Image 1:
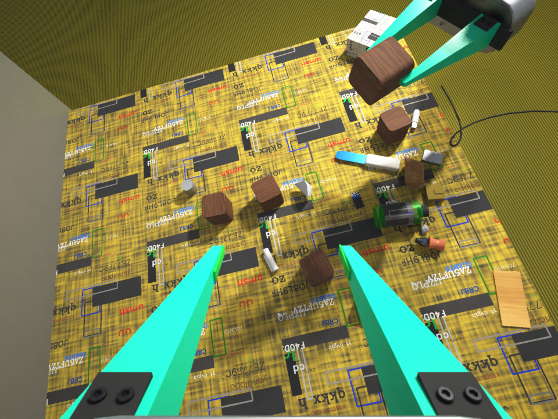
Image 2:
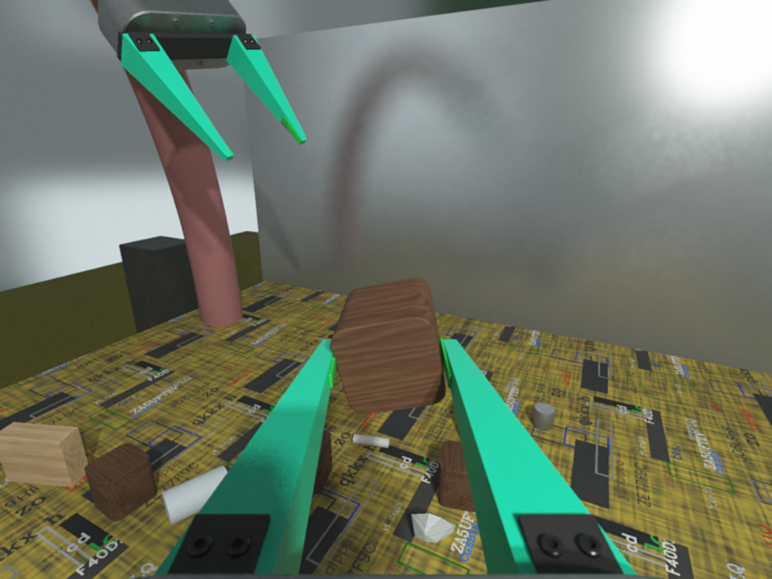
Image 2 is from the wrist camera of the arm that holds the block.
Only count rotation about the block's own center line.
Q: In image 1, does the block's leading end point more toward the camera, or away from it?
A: Toward
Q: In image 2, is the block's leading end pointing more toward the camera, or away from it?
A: Away
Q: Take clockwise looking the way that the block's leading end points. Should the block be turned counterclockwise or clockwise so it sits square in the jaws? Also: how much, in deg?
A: Clockwise, 13 degrees
